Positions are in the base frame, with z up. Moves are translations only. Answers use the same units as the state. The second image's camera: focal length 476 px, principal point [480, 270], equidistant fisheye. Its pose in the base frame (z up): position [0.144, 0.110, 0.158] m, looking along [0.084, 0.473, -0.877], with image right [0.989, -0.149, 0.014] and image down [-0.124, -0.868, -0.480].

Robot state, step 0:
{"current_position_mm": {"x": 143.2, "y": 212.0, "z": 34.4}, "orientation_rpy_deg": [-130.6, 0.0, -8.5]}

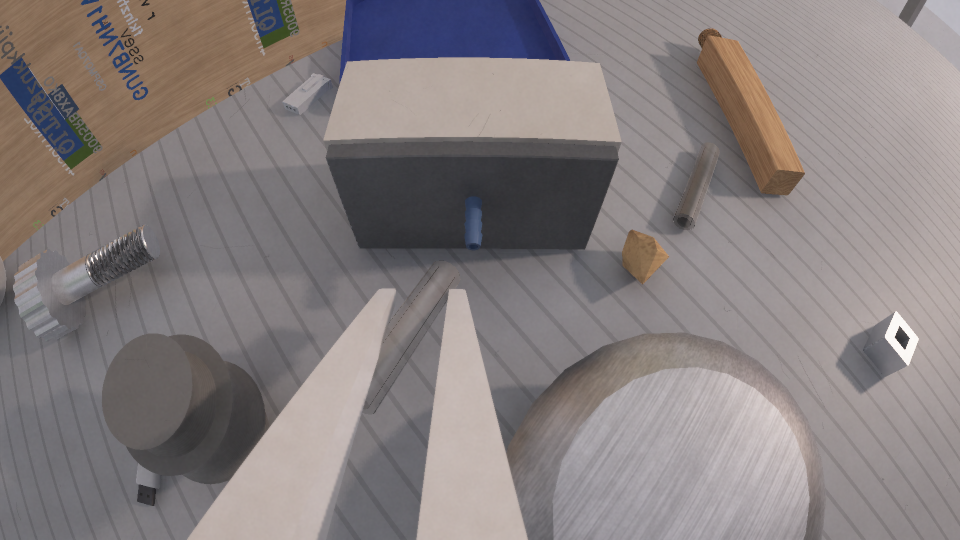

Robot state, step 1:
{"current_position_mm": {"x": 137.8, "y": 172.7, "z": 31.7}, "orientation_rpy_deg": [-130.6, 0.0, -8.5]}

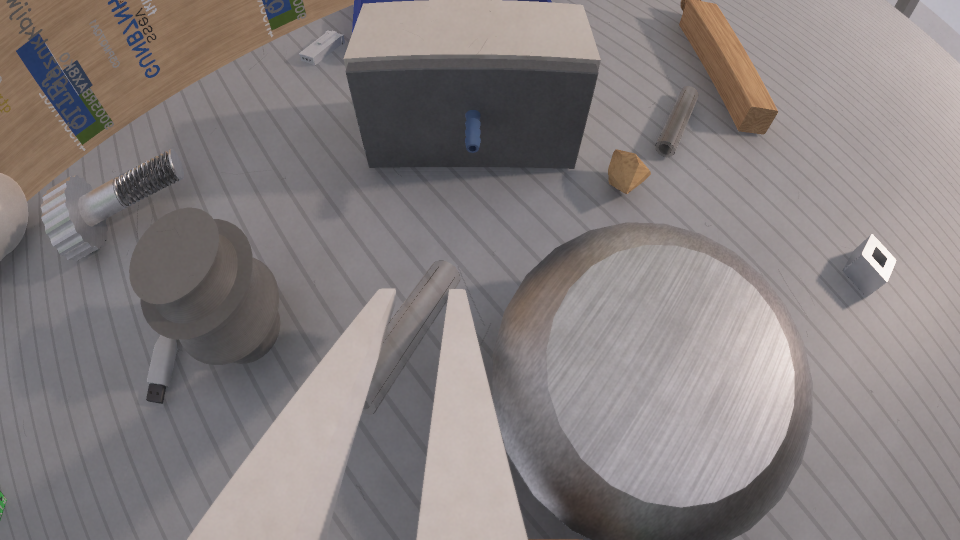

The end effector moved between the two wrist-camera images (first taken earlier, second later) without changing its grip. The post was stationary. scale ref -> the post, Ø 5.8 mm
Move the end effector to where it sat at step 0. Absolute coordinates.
{"x": 143.2, "y": 212.0, "z": 34.4}
